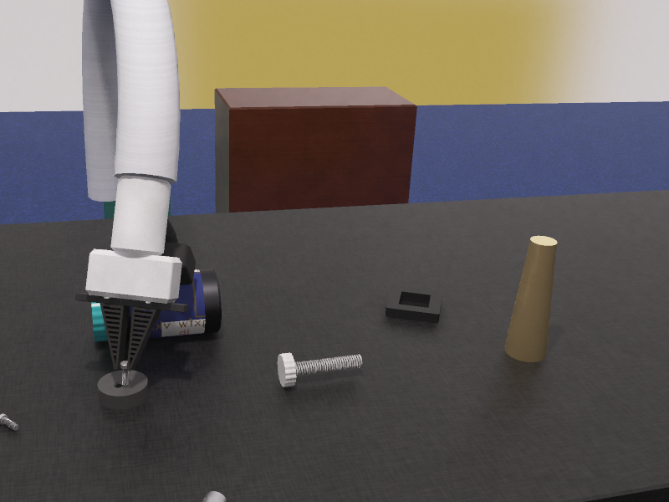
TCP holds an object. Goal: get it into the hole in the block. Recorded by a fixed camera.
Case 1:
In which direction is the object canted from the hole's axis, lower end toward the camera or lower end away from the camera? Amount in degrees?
toward, 3°
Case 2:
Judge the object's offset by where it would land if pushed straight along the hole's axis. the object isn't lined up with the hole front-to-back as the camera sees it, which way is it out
forward, toward the camera
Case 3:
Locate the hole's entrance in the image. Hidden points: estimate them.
(118, 384)
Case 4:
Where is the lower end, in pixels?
(125, 384)
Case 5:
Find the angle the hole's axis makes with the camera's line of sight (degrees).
58°
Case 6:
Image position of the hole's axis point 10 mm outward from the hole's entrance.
(118, 374)
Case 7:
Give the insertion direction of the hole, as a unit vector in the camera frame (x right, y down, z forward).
[-0.05, 0.92, 0.39]
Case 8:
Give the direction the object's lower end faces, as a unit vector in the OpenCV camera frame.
[-0.07, 0.94, 0.34]
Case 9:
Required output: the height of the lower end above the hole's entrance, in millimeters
2.5 mm
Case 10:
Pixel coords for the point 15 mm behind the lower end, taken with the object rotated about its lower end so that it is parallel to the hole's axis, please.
(124, 368)
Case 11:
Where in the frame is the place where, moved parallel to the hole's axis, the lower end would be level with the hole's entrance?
(125, 386)
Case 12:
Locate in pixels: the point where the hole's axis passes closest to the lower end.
(118, 382)
